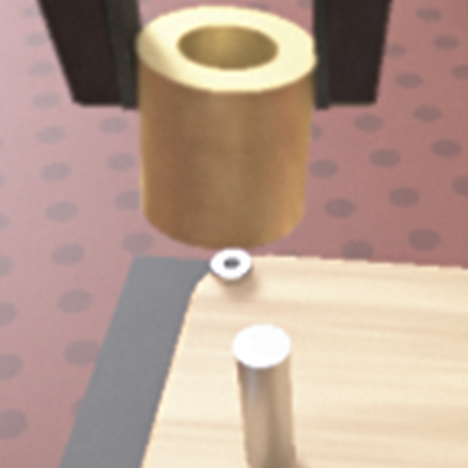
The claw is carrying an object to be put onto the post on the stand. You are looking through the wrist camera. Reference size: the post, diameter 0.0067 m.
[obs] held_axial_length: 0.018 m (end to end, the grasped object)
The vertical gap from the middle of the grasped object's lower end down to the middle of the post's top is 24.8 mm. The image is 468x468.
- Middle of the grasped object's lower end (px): [223, 204]
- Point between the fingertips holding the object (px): [229, 88]
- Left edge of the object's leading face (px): [141, 204]
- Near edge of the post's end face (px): [263, 365]
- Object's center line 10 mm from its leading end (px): [225, 120]
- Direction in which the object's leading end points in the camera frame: [-0.09, 0.78, 0.62]
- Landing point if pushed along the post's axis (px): [239, 367]
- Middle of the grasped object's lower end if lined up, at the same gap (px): [249, 182]

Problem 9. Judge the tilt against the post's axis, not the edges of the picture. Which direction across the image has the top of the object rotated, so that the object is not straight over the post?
Right

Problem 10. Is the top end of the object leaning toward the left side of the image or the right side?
Right side

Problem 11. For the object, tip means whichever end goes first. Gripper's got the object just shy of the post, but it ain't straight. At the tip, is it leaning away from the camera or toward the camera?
Toward

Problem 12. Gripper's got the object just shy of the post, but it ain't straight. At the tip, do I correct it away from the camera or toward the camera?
Away

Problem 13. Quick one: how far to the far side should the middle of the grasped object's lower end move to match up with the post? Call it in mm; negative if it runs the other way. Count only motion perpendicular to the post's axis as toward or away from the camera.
3.4
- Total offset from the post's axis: 4.5 mm
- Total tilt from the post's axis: 7.5 degrees
